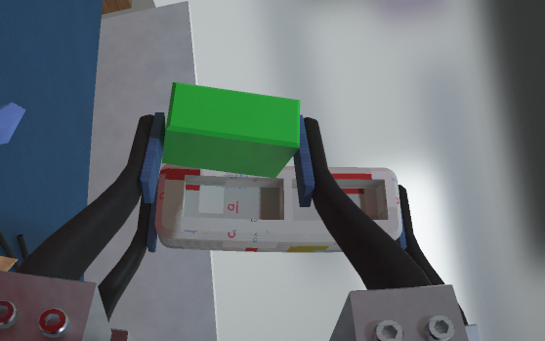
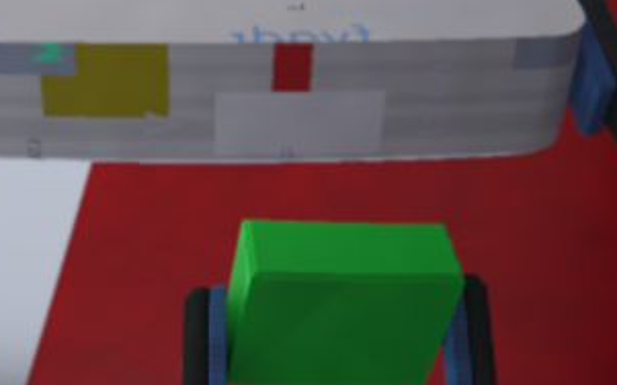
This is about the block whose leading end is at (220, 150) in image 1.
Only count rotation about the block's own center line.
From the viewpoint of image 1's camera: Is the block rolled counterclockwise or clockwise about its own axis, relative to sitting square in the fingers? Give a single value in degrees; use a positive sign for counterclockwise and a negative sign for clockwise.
-3
